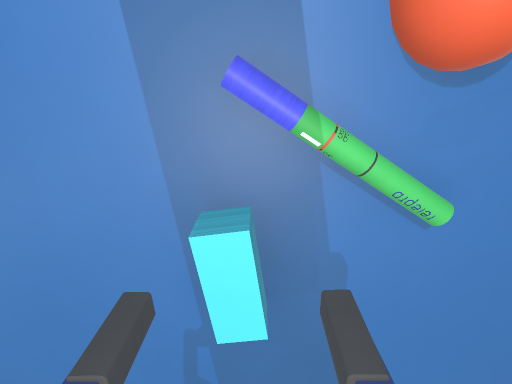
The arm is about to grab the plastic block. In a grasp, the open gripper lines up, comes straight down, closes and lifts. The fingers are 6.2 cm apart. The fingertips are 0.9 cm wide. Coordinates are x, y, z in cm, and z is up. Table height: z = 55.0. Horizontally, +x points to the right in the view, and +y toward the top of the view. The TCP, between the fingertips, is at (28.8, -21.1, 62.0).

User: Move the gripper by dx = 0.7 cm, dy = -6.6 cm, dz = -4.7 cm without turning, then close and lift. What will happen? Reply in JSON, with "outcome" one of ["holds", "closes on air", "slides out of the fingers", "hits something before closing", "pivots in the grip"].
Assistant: {"outcome": "holds"}
